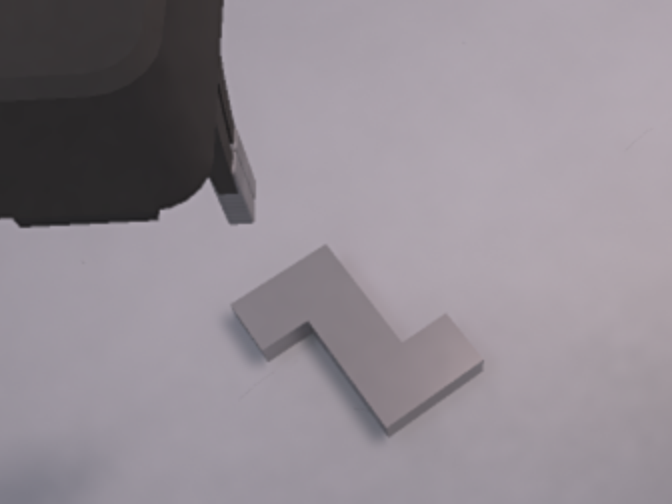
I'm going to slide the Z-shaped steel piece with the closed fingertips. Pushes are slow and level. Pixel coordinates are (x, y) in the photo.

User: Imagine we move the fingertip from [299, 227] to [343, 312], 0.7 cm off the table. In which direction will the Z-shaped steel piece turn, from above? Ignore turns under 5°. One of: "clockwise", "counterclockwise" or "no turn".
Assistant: no turn
